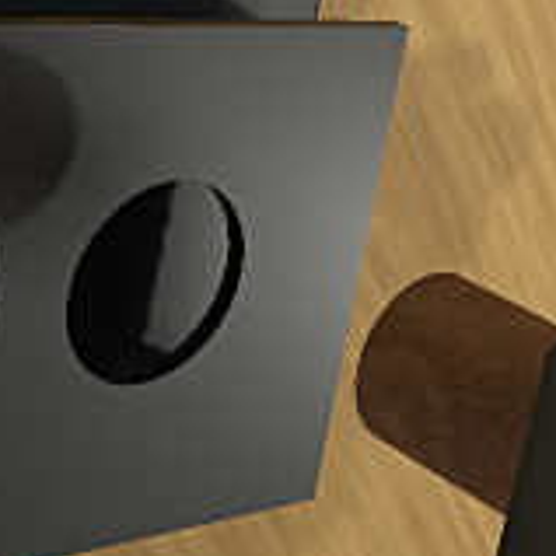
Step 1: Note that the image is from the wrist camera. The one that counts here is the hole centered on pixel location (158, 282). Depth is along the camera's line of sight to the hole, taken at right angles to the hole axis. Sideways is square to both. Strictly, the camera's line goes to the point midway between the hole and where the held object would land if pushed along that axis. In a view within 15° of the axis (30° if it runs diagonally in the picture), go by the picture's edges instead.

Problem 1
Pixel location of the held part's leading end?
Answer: (417, 354)
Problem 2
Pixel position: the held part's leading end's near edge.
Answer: (372, 326)
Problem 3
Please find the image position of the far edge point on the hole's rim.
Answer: (223, 318)
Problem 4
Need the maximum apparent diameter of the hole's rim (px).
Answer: 223
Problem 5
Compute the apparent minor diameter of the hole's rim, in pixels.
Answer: 154
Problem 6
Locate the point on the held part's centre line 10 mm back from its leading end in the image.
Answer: (511, 407)
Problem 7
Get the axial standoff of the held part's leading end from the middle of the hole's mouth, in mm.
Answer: 20.7
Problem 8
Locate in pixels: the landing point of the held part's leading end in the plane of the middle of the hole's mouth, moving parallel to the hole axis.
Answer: (248, 259)
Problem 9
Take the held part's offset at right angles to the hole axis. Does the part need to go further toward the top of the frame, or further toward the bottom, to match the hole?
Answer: Further toward the bottom
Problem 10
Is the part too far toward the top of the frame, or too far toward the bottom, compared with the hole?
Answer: Too far toward the top
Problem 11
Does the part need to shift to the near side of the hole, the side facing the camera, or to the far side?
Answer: near
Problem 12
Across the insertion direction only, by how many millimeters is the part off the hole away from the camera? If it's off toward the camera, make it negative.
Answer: +7.2 mm
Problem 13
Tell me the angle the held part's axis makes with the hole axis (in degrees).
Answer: 0
